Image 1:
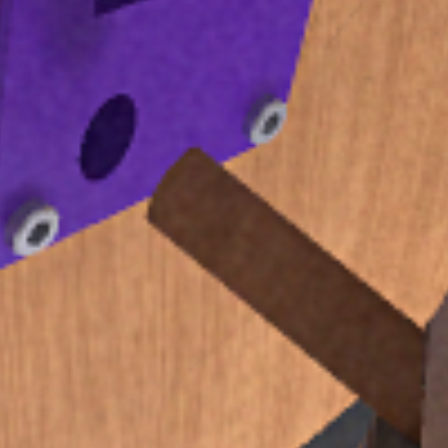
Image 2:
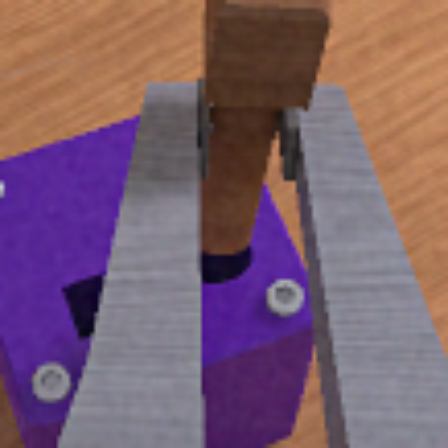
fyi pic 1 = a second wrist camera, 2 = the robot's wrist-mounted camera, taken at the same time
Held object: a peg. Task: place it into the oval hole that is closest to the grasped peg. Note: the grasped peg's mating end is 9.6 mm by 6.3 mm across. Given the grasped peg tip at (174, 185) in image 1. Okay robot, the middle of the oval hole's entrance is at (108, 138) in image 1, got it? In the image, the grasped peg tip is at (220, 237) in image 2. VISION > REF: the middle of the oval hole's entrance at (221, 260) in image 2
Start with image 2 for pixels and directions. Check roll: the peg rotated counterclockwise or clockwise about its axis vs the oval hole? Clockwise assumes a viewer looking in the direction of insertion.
clockwise

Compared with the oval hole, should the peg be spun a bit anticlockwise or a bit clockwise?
anticlockwise

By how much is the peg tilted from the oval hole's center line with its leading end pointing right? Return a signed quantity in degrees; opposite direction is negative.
-3

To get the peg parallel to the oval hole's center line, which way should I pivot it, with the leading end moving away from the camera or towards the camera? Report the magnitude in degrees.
away, 3 degrees

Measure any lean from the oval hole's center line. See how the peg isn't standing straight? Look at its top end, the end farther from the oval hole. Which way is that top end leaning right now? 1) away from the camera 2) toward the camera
1
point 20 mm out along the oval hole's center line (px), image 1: (249, 246)
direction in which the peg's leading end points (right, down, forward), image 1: [-0.76, -0.61, 0.21]
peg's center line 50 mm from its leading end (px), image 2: (257, 51)
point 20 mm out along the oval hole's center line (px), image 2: (226, 204)
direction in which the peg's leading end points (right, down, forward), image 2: [-0.08, 0.60, 0.80]
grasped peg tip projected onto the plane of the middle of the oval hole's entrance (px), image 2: (217, 262)
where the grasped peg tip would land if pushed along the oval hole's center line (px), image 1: (107, 134)
